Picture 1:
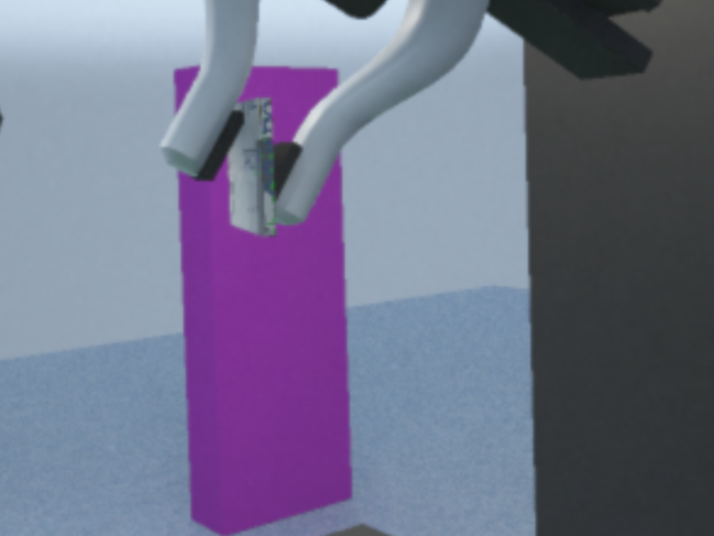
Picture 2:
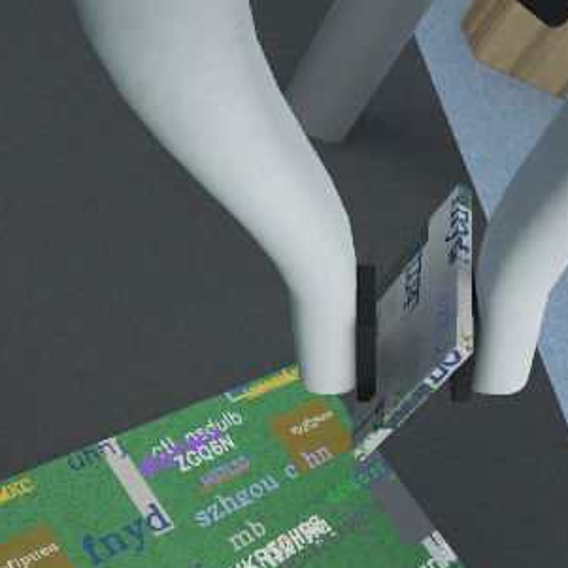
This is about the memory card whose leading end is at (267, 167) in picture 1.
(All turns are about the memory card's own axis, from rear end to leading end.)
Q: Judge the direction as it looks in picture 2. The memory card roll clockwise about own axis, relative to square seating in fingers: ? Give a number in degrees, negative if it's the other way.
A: 31
